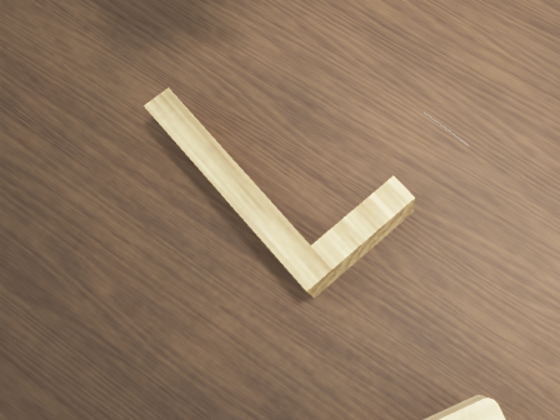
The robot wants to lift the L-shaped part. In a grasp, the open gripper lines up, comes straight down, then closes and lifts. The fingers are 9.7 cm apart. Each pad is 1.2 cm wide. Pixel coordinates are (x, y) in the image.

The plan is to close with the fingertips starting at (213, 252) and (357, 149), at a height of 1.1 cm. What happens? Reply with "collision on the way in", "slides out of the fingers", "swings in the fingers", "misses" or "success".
success
